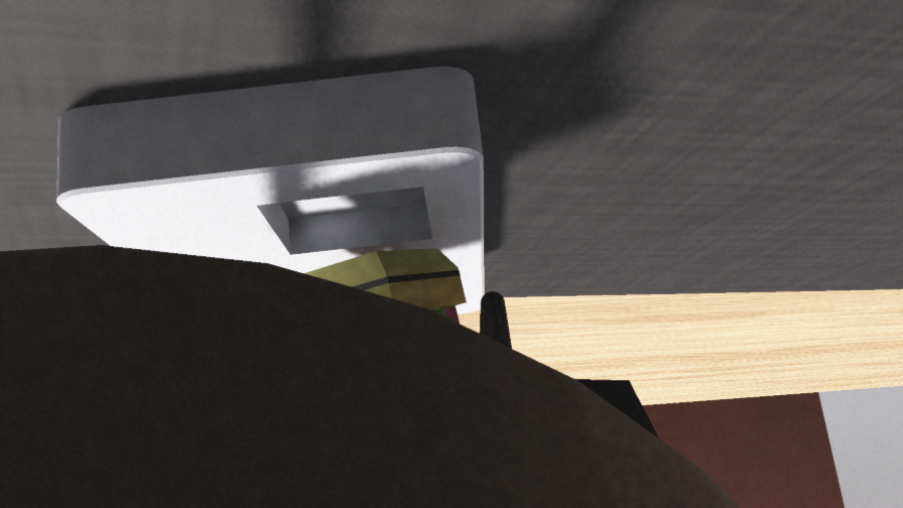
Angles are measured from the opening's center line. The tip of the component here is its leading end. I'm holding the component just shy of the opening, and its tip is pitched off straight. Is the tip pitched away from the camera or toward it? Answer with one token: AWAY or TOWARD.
TOWARD
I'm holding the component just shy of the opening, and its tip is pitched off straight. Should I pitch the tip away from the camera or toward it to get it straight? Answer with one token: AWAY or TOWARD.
AWAY
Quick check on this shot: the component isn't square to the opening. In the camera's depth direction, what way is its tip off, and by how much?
Toward the camera, 11°
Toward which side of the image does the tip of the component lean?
Left
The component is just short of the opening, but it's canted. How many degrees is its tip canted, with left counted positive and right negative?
+8°
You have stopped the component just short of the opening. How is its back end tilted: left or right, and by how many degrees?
Right, 8°
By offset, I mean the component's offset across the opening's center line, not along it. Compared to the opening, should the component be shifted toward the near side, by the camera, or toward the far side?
Toward the near side, 4 mm.
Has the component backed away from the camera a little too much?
Yes
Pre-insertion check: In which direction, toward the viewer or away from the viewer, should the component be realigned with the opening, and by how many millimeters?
Toward the viewer, 4 mm
